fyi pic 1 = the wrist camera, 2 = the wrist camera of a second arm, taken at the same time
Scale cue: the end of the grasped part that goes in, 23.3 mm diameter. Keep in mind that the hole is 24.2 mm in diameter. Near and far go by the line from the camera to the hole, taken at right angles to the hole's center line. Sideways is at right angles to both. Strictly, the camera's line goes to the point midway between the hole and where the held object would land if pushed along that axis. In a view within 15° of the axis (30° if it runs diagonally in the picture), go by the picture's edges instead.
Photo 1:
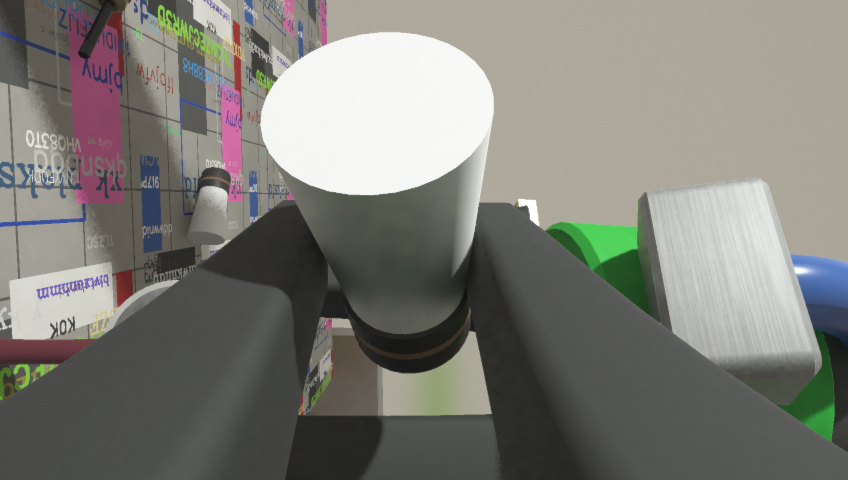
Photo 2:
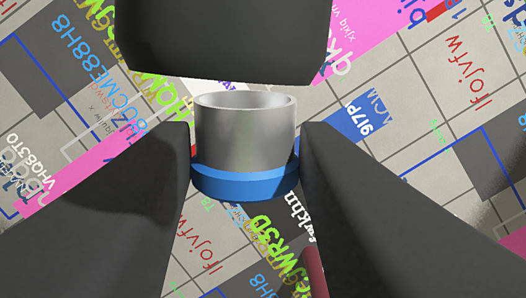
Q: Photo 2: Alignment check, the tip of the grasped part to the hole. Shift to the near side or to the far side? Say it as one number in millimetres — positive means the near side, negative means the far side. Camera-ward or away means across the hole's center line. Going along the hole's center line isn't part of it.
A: -53.4
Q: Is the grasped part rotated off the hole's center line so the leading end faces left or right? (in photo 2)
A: Left
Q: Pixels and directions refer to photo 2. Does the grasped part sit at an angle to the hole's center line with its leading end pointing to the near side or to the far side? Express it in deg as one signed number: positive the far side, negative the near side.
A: -6
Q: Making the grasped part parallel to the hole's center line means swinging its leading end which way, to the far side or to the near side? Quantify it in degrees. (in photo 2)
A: Far side, 6°
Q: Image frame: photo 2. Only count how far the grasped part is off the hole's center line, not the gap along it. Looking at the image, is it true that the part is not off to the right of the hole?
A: Yes
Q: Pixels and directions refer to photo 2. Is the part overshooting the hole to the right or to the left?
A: left
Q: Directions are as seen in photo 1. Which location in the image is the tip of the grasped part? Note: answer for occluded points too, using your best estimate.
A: (413, 324)
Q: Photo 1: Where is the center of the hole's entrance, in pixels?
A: (166, 335)
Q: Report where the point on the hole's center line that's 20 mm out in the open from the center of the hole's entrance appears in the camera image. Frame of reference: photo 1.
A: (132, 296)
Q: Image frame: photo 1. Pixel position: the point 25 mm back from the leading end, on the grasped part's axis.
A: (401, 256)
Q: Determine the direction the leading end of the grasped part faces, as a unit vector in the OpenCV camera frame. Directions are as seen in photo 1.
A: [0.06, 0.57, 0.82]
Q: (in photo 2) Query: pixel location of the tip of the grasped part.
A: (221, 76)
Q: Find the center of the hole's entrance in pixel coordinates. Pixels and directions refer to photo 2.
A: (245, 98)
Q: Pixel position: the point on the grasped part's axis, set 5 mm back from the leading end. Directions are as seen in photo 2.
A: (224, 32)
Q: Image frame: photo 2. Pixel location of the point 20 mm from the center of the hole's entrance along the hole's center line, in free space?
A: (245, 18)
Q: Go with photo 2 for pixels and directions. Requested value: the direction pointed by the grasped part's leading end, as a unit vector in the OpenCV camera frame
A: [-0.09, 0.97, 0.22]
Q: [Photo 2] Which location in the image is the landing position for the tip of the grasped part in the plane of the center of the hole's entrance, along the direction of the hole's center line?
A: (224, 179)
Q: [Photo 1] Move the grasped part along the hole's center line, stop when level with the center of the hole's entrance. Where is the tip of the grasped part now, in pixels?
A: (411, 347)
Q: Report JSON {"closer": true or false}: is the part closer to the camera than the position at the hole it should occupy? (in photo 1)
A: {"closer": true}
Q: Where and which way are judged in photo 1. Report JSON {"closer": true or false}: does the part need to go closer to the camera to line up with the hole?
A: {"closer": false}
